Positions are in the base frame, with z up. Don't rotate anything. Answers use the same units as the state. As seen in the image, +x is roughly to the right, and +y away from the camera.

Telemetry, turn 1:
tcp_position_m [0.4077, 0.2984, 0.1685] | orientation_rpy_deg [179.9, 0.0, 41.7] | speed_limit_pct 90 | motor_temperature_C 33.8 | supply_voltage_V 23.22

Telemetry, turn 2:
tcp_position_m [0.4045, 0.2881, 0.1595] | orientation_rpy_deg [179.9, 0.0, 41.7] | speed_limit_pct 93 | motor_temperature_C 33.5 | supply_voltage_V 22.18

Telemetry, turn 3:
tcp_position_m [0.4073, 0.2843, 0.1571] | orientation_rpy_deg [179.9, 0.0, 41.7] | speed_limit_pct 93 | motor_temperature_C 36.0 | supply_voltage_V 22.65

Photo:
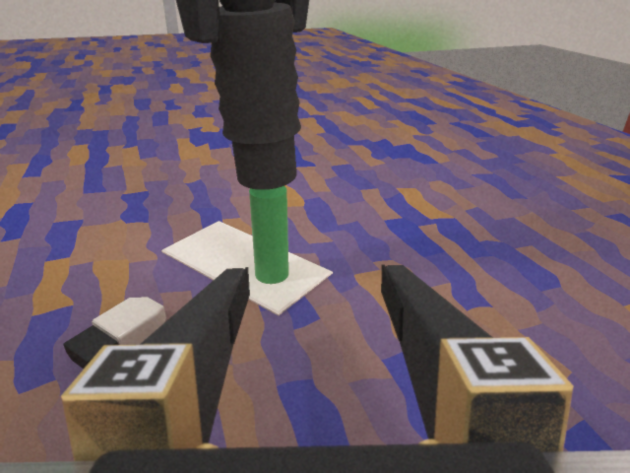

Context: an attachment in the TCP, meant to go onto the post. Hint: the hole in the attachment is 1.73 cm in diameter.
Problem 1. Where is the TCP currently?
[0.4073, 0.2843, 0.1571]

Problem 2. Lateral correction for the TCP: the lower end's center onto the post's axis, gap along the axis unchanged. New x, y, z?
[0.4074, 0.2844, 0.1571]

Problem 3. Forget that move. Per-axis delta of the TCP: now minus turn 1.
[-0.0004, -0.0141, -0.0114]
